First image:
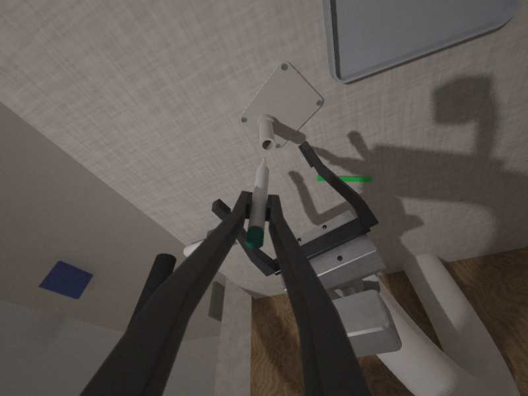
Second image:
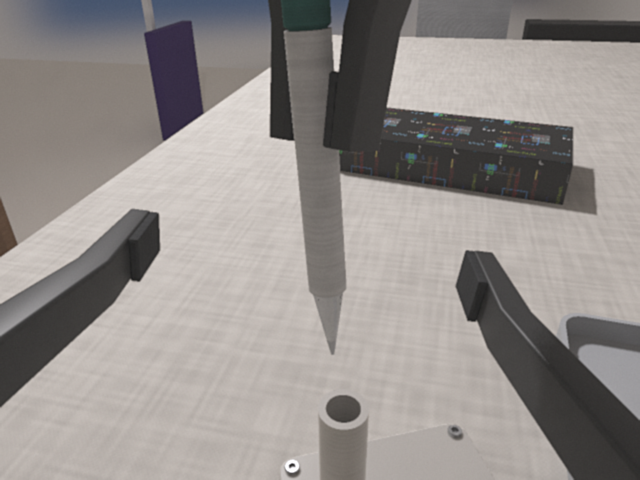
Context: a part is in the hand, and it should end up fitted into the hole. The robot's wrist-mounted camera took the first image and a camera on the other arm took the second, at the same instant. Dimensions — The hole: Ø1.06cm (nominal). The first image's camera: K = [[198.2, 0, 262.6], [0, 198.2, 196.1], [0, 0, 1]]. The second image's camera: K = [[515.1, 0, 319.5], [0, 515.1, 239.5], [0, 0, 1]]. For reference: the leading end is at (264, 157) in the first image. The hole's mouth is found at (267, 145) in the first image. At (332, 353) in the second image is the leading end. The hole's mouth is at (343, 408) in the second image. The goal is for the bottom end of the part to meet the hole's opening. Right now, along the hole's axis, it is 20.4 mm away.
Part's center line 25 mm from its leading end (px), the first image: (262, 172)
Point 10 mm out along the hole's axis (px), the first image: (268, 150)
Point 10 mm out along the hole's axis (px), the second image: (343, 384)
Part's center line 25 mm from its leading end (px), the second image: (326, 276)
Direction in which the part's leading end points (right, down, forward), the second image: [0.07, 0.90, 0.44]
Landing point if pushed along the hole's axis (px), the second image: (332, 404)
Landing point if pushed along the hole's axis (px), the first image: (264, 145)
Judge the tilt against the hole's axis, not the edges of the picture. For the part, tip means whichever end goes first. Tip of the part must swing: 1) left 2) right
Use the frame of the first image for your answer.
1
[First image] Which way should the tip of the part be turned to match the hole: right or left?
Left
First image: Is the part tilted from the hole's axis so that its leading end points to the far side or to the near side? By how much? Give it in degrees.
2° to the far side
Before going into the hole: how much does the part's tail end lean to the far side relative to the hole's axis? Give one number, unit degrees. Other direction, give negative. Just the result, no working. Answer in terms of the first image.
-2
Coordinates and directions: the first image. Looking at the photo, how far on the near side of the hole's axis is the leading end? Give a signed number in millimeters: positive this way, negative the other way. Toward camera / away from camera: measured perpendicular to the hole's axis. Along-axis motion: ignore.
-0.3
